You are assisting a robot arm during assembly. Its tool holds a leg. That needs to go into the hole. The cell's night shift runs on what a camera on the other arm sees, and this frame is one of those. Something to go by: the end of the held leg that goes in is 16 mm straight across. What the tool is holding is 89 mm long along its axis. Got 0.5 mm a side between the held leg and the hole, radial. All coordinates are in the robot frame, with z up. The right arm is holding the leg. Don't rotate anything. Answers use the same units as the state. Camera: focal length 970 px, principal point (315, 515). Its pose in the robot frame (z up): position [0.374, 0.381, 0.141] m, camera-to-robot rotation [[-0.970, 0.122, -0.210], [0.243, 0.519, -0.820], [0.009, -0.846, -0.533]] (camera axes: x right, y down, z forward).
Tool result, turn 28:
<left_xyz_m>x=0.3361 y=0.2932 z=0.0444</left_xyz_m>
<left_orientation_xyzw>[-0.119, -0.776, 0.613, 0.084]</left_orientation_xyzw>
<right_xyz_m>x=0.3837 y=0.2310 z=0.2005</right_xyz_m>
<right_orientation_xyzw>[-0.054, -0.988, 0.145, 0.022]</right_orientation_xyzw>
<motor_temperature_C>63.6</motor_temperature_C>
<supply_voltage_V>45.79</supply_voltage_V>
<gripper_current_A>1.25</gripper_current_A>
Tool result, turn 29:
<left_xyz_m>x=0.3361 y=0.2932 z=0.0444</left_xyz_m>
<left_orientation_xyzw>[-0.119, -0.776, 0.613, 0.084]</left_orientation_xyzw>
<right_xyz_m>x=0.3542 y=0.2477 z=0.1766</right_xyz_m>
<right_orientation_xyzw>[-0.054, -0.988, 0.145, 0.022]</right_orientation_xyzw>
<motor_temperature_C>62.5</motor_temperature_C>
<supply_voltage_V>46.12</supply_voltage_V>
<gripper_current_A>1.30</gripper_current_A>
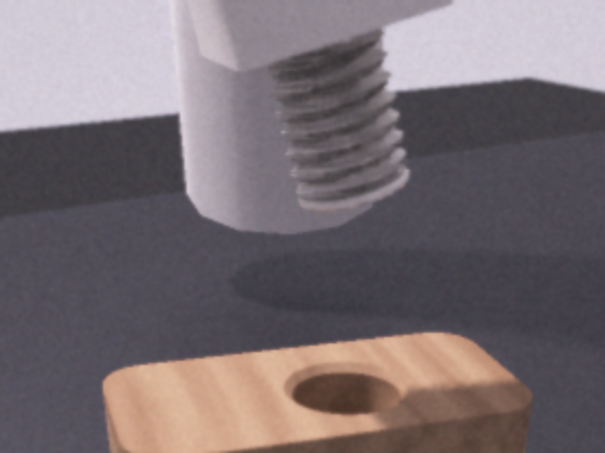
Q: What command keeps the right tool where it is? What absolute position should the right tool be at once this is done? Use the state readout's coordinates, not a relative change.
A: x=0.3542 y=0.2477 z=0.1766
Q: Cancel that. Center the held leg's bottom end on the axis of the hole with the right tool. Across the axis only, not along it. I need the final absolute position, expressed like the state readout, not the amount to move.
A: x=0.3540 y=0.2458 z=0.1766
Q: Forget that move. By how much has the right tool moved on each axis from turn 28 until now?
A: x=-0.0295 y=0.0167 z=-0.0239
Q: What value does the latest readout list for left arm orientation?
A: [-0.119, -0.776, 0.613, 0.084]
